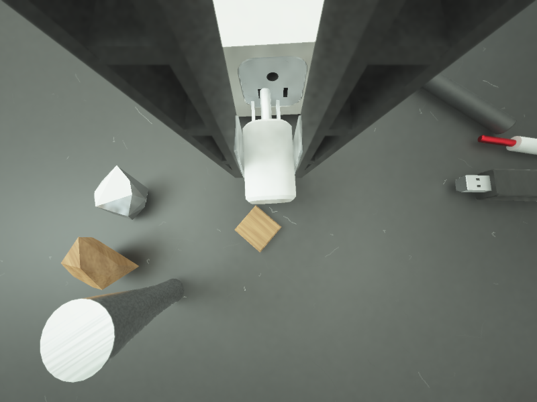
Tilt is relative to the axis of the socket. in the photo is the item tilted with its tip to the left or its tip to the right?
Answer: left

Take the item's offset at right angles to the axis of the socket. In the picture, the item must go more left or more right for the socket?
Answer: More right

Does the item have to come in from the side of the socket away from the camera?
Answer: Yes

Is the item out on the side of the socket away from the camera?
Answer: Yes

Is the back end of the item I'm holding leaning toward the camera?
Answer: No.

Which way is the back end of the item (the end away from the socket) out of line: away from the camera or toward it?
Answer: Away from the camera

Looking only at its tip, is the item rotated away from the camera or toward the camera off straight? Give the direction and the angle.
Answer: Toward the camera, 5°
